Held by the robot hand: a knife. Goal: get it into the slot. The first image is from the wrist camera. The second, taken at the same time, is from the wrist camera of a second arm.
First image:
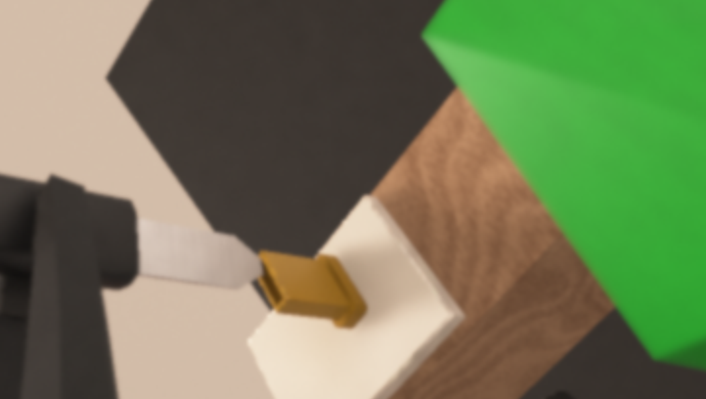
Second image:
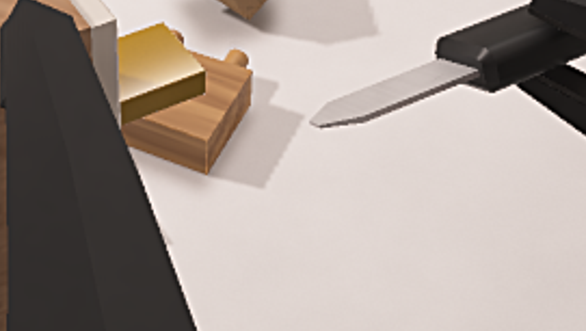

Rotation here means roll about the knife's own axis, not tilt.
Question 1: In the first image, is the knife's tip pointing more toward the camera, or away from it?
away
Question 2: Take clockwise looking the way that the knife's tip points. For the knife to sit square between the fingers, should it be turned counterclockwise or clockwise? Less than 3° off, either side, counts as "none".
counterclockwise
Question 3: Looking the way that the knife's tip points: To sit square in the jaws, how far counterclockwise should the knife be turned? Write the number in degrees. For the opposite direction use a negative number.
26
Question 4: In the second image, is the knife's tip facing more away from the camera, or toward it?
toward
